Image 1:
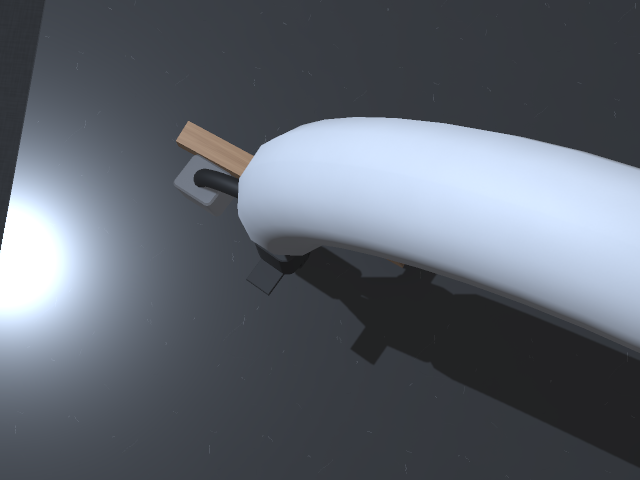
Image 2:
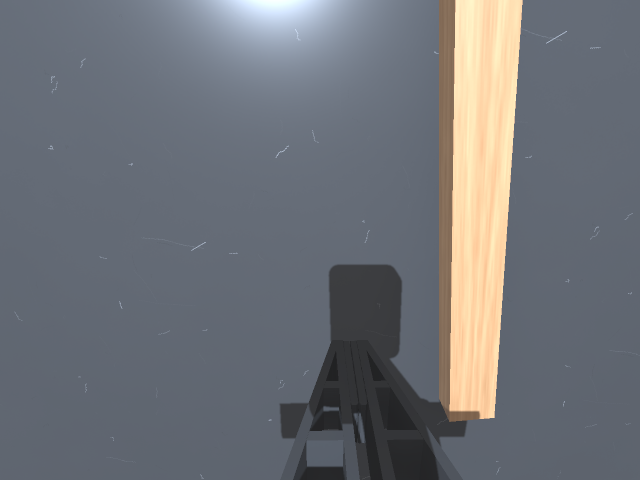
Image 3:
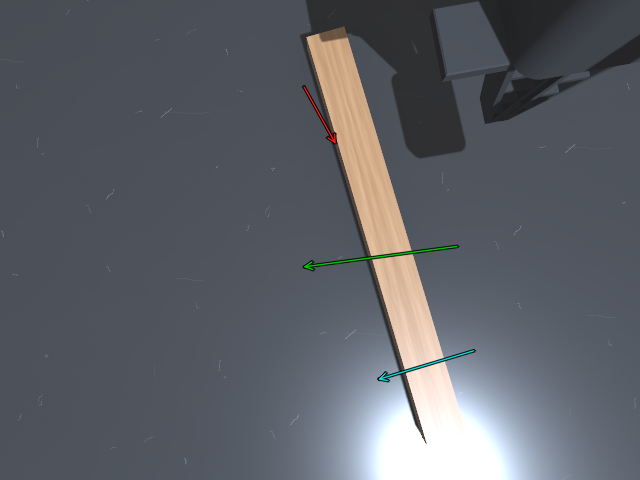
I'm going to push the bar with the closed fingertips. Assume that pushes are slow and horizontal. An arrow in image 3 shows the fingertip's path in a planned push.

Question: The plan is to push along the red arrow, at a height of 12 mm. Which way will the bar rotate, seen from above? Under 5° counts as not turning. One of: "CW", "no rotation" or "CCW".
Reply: no rotation

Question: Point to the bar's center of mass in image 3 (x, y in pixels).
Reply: [383, 233]
